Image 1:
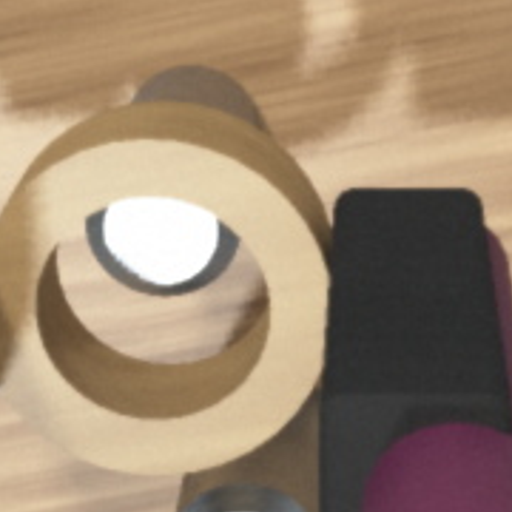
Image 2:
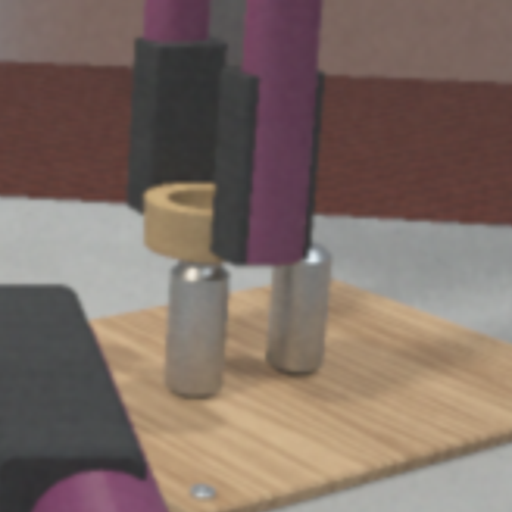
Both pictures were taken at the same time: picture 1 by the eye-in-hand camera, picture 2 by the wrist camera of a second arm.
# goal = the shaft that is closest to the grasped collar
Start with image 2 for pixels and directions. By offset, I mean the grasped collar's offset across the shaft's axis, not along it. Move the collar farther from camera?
No
